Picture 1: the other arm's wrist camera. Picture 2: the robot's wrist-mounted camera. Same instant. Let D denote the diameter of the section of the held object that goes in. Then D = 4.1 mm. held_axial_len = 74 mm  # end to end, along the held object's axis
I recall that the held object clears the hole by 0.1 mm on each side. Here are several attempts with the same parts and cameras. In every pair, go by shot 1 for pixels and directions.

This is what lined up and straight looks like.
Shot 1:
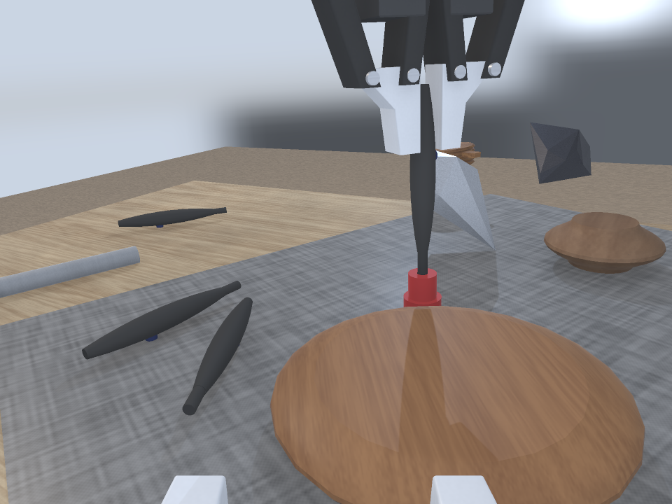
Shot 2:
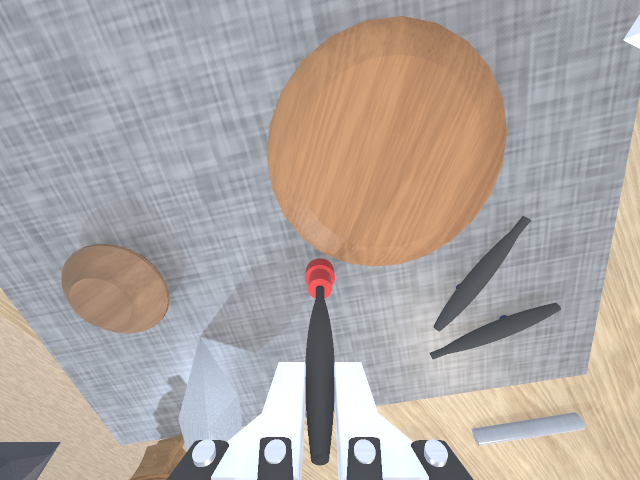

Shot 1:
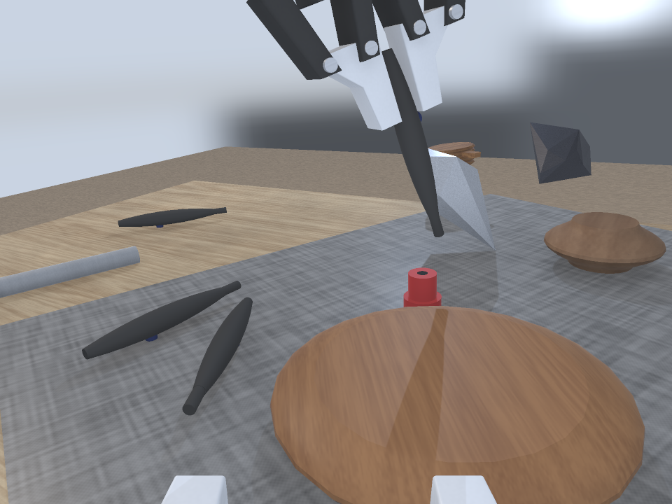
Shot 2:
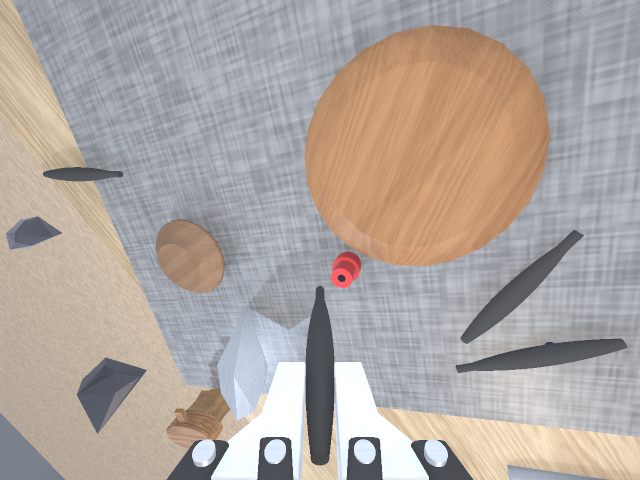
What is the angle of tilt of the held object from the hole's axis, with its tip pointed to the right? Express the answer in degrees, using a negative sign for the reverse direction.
+15

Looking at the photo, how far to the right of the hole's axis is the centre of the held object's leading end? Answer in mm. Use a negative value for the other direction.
+6.6

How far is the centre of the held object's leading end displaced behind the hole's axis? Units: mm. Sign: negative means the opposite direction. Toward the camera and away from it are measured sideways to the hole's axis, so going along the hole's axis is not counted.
+2.9
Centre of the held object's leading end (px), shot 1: (439, 234)
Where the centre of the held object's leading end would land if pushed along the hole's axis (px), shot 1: (438, 270)
